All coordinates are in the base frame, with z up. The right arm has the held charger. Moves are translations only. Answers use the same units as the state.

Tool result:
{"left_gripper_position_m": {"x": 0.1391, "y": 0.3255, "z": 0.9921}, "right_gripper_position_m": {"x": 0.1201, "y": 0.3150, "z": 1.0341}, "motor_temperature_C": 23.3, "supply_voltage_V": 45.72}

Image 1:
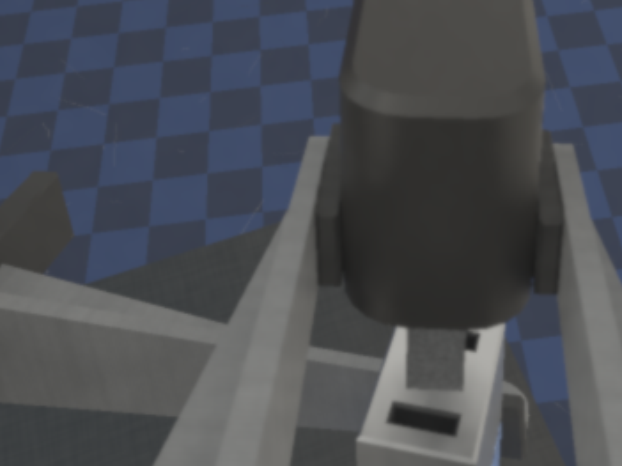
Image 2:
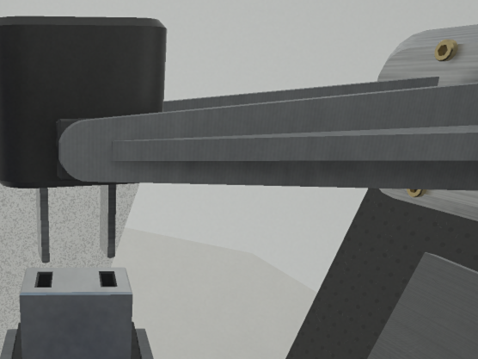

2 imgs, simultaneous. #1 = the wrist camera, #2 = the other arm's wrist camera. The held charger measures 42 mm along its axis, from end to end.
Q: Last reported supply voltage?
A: 45.72 V
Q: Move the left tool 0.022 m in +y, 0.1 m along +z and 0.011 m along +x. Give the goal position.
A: {"x": 0.1501, "y": 0.3475, "z": 1.0921}
